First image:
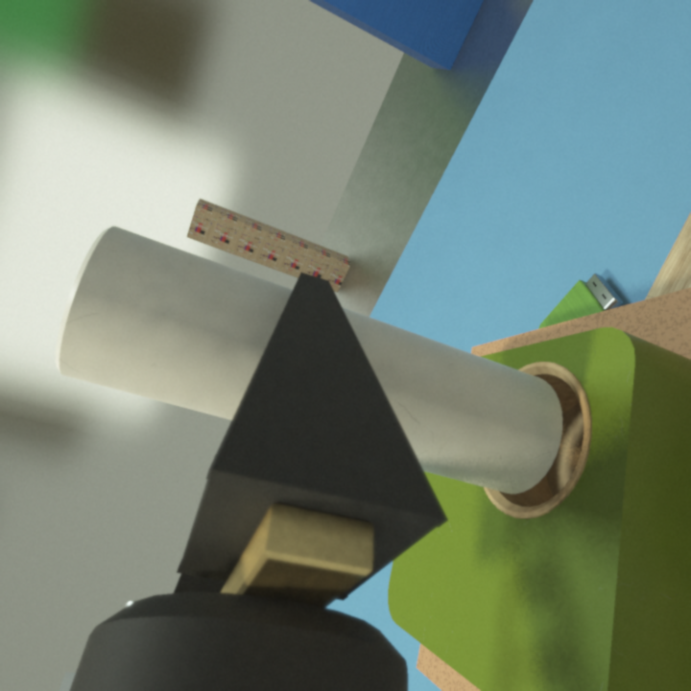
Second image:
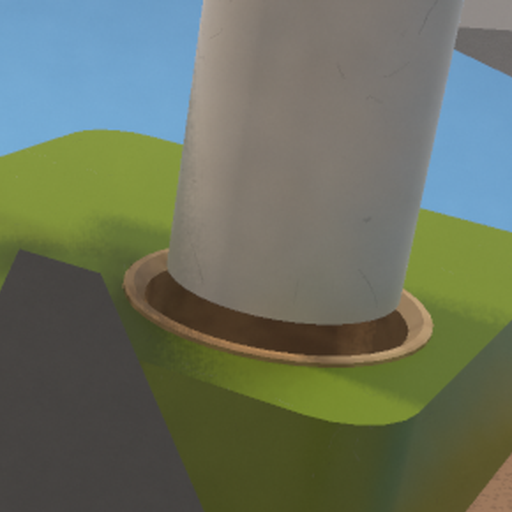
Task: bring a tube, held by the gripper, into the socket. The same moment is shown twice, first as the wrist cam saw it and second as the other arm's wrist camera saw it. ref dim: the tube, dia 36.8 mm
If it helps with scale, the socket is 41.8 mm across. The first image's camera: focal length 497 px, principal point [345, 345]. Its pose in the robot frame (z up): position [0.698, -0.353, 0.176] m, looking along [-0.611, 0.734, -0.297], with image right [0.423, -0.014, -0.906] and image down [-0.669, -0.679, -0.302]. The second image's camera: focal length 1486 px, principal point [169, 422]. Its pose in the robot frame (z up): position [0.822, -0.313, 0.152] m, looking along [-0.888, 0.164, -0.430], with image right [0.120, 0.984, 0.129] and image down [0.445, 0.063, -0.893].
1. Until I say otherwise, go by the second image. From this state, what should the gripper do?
It's lined up and straight, so slide it straight in.
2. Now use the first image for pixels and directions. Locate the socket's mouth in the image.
[525, 436]
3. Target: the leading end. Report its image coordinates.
[517, 433]
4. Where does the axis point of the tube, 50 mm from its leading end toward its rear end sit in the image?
[373, 388]
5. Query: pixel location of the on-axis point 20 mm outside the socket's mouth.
[471, 419]
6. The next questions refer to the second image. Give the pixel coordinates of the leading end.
[283, 278]
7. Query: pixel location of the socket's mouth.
[278, 296]
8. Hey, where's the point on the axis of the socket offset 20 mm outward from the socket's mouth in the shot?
[299, 173]
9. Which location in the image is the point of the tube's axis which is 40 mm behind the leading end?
[328, 20]
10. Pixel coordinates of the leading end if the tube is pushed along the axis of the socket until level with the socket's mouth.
[280, 296]
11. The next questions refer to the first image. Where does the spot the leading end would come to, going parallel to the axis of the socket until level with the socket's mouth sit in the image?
[525, 435]
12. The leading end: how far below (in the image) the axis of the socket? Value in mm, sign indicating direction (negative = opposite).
-0.2
